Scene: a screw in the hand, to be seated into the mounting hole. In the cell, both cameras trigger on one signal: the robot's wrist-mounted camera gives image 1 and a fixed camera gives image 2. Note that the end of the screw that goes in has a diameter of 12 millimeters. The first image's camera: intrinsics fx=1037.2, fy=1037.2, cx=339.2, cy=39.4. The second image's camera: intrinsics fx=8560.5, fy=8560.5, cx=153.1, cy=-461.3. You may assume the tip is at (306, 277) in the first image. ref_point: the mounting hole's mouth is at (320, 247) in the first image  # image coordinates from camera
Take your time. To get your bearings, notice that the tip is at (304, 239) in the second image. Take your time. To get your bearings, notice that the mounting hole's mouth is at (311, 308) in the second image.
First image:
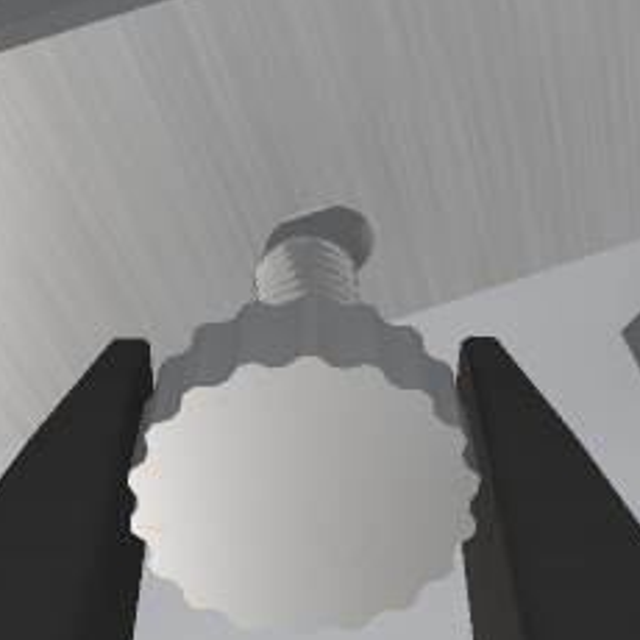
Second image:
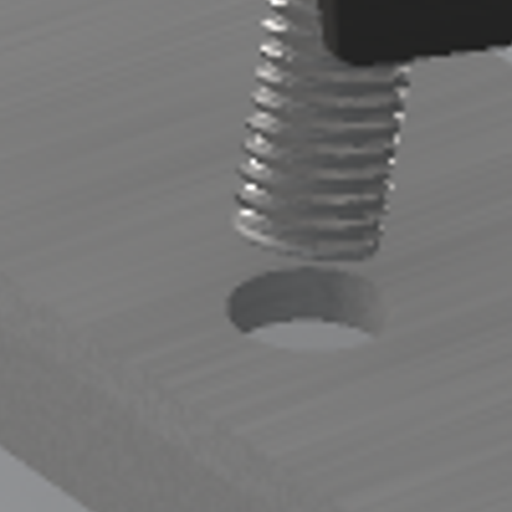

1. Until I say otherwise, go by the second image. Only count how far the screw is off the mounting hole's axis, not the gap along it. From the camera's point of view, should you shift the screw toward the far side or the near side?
The near side
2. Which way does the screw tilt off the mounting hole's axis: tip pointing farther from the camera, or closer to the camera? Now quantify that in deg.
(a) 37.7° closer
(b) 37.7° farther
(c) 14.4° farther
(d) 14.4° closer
d
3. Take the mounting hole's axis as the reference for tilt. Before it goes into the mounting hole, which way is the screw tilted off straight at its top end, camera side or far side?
Far side
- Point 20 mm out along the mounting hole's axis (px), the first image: (356, 388)
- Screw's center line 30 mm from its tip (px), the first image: (304, 474)
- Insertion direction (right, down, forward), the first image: [-0.19, -0.54, 0.82]
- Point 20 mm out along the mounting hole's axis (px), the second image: (317, 77)
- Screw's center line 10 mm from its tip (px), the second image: (326, 114)
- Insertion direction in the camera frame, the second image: [-0.02, 0.91, 0.41]
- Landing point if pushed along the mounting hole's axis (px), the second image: (302, 293)
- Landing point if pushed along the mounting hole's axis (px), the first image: (299, 248)
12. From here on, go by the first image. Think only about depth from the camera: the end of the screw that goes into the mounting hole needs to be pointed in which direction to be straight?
Toward the camera
